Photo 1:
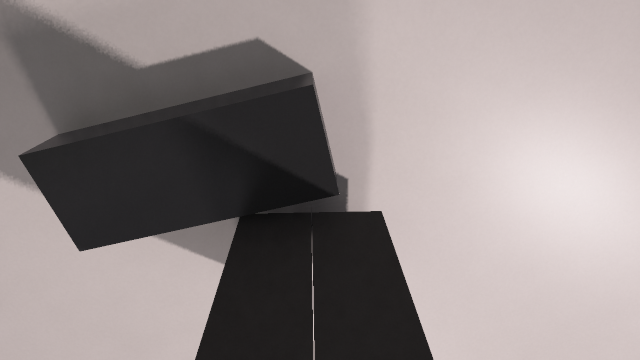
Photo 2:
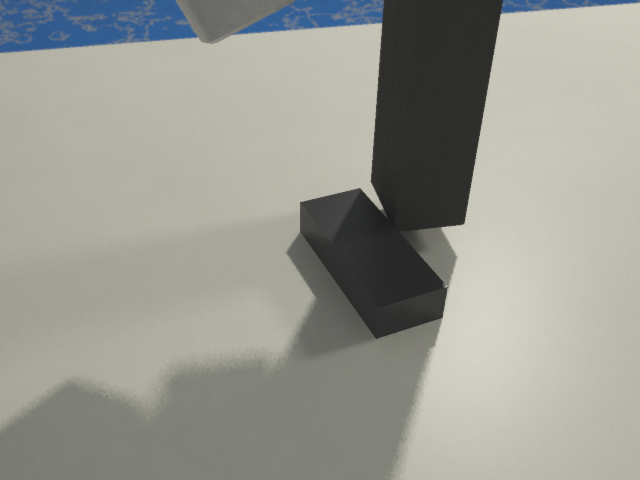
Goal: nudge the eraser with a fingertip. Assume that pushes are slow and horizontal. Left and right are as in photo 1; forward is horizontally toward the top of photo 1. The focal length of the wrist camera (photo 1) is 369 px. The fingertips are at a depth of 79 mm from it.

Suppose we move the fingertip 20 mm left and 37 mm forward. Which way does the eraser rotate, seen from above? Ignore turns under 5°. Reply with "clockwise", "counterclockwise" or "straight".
counterclockwise
